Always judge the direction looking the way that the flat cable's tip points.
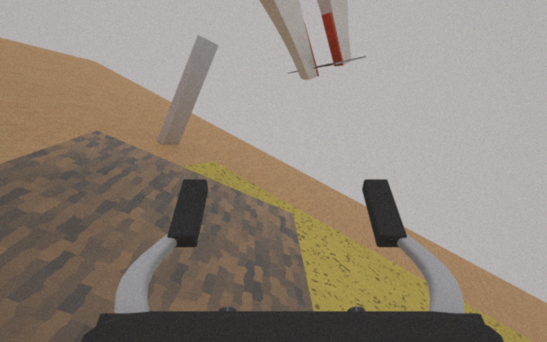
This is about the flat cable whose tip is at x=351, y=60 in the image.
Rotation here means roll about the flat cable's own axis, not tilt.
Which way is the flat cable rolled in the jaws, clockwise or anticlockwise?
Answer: Anticlockwise
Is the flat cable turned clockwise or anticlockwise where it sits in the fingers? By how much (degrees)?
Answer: 8 degrees anticlockwise
